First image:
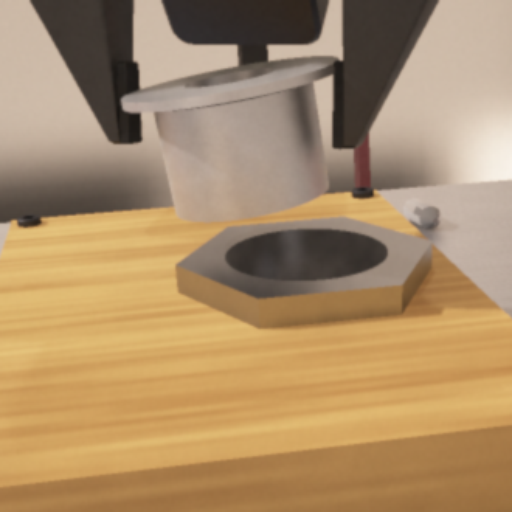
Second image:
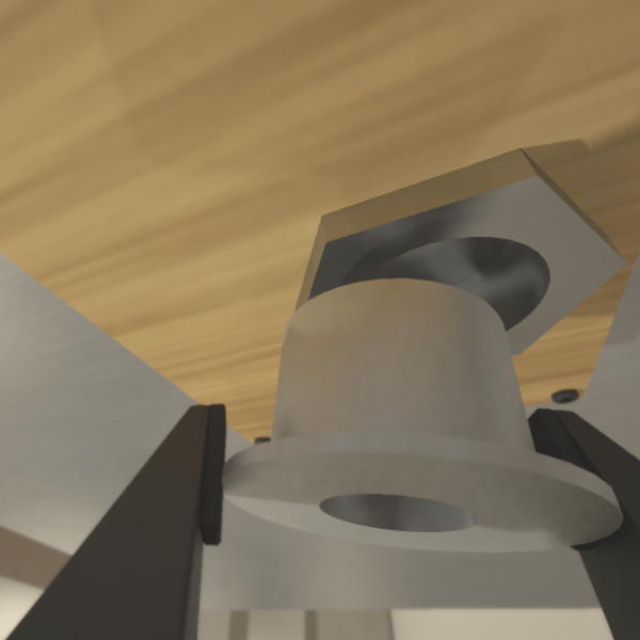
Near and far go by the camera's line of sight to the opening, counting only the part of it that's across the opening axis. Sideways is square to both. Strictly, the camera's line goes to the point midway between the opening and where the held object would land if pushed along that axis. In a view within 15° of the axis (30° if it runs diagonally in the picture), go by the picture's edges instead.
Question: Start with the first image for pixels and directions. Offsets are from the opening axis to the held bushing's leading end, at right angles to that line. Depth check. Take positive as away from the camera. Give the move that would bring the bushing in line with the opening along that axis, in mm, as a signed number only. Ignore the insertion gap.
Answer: -6.9
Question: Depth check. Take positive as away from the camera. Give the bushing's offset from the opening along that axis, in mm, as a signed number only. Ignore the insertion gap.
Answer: +6.9
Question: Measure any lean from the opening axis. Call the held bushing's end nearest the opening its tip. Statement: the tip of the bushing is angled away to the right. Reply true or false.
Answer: true
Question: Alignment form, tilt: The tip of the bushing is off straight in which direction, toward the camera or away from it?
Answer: The tip is off straight by 2° toward the camera.
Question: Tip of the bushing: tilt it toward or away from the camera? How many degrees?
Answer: Away, 2°
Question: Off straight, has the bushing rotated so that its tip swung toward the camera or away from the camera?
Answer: Toward the camera
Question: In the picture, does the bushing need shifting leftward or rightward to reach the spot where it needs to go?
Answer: It needs shifting rightward.
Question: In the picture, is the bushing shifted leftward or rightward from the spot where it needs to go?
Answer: It's shifted leftward.
